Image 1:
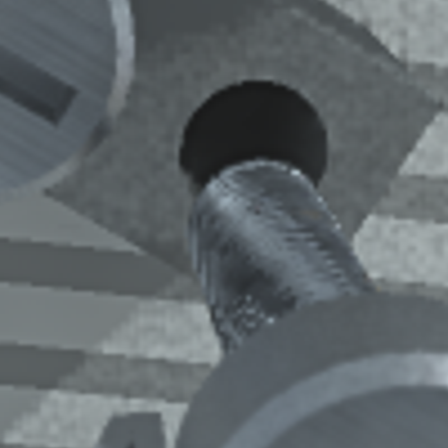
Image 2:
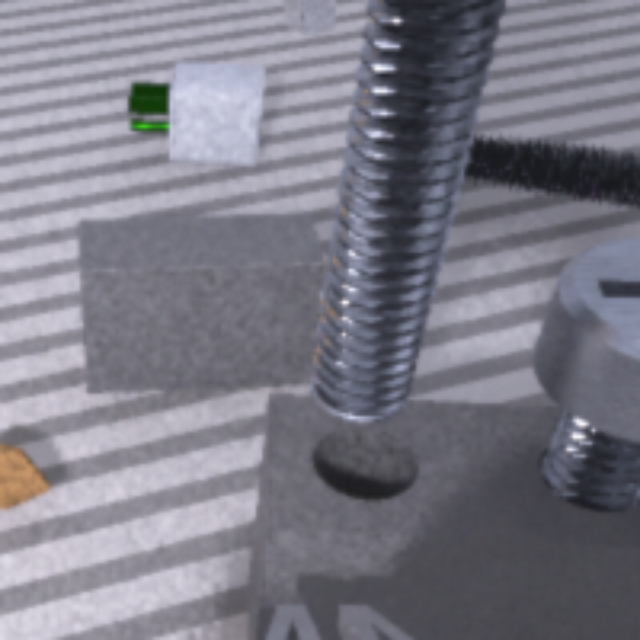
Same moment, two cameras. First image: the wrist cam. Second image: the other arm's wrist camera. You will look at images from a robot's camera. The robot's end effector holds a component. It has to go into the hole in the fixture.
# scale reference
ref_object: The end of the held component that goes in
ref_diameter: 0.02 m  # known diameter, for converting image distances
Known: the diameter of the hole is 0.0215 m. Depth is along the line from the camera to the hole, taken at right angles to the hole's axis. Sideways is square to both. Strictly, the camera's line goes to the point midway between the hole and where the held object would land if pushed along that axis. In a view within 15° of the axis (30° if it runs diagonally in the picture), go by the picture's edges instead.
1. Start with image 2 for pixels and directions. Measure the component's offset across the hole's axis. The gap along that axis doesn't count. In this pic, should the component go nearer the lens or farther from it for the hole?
Nearer
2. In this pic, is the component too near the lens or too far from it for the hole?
Too far
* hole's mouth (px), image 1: (253, 153)
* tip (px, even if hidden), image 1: (256, 227)
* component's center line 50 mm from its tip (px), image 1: (313, 356)
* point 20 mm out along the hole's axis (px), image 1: (272, 191)
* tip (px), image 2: (358, 392)
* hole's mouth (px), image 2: (365, 462)
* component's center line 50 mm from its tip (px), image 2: (407, 147)
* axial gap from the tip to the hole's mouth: 13 mm
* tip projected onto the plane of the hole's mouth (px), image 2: (349, 439)
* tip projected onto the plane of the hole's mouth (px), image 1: (245, 202)
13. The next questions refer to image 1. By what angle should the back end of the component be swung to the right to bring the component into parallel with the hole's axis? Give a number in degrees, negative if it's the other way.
0
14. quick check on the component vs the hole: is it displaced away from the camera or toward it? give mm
away from the camera, 6 mm
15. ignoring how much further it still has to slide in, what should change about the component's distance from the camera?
make it closer
